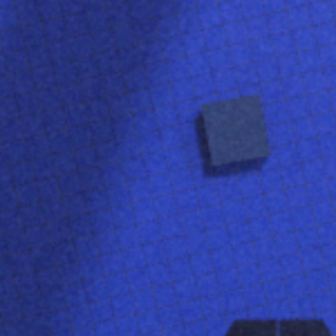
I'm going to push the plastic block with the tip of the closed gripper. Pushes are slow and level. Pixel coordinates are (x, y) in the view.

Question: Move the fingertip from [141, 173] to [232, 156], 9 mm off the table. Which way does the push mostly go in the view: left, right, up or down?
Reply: right

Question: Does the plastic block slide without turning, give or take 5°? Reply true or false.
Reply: false
